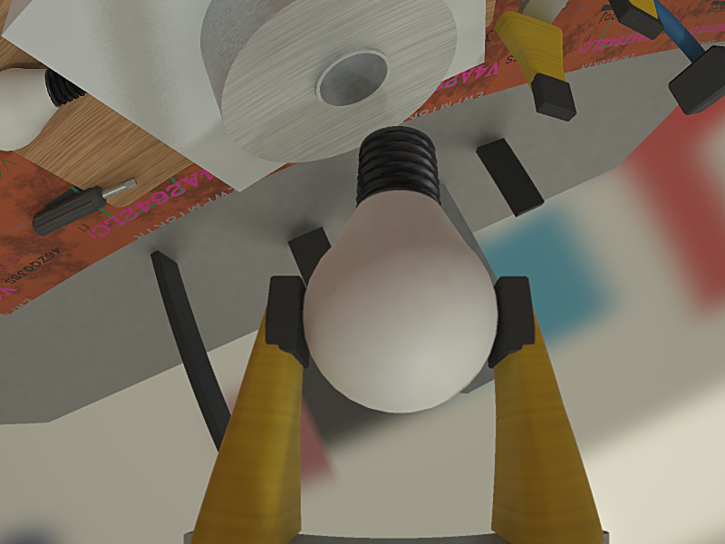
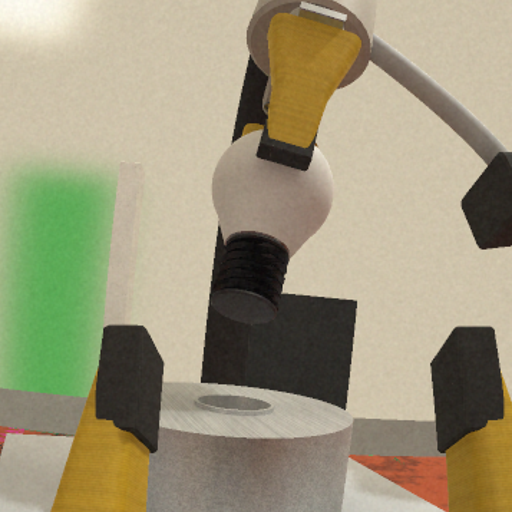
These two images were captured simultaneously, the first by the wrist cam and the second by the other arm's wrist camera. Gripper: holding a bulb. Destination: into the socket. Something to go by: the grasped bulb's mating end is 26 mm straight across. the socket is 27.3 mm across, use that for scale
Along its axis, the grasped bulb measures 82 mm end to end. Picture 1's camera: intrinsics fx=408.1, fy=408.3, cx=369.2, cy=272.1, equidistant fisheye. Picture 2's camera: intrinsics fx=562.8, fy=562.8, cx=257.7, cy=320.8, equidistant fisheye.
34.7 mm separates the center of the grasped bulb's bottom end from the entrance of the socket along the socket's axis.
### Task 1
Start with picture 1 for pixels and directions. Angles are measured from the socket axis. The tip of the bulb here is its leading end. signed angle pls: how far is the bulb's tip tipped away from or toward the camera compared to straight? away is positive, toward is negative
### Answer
+19°
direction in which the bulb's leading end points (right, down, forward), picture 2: [-0.21, 0.89, -0.41]
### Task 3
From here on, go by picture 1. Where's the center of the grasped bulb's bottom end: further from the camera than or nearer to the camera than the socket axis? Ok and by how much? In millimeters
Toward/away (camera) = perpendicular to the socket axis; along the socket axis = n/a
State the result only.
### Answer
0.0 mm
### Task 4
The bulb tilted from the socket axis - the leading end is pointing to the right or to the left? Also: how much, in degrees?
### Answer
21° right
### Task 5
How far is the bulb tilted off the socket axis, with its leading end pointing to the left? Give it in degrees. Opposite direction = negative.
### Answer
-21
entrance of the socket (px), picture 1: [354, 80]
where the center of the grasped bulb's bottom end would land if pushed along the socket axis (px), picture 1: [354, 80]
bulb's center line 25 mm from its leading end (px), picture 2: [256, 252]
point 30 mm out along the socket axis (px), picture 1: [390, 140]
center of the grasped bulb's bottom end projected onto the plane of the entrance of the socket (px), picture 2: [234, 402]
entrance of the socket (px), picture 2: [234, 402]
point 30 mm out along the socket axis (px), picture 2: [241, 321]
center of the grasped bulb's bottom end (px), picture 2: [242, 309]
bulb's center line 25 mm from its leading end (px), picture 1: [398, 213]
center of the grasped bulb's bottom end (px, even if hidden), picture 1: [397, 151]
